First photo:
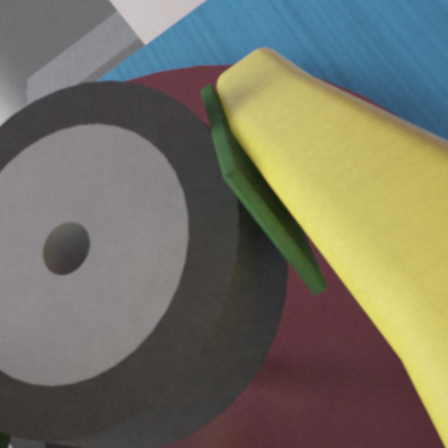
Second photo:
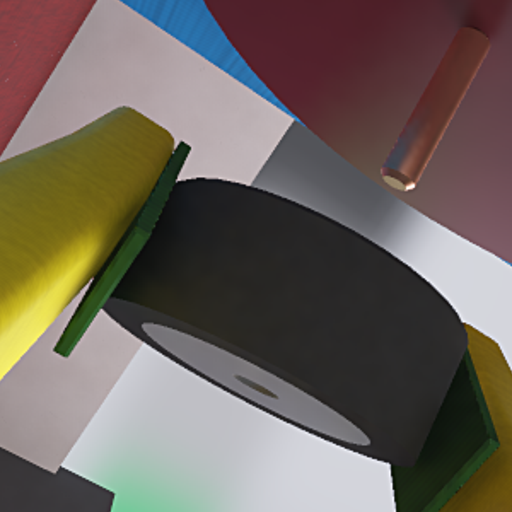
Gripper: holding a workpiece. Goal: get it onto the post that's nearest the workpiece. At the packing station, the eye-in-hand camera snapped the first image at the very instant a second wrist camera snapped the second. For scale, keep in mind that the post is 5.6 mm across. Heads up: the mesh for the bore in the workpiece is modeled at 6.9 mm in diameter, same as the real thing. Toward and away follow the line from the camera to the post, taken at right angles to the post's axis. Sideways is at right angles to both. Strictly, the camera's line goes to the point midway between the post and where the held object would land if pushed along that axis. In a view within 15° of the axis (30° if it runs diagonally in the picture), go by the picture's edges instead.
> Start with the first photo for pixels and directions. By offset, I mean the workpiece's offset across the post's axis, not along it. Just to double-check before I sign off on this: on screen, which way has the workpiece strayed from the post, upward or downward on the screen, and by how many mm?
Upward, 3.2 mm
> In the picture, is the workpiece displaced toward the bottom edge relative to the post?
No
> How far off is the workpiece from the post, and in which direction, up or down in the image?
3.2 mm up
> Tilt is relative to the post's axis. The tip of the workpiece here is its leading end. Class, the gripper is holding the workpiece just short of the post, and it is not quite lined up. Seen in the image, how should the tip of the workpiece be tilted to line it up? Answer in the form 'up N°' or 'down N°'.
down 2.7°
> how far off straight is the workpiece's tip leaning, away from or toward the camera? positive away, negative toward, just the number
+4.4°
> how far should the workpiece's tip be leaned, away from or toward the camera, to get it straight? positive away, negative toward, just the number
-4.4°
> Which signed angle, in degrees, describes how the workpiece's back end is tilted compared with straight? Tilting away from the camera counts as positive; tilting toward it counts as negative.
-4.4°
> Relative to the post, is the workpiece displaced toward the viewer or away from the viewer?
Toward the viewer
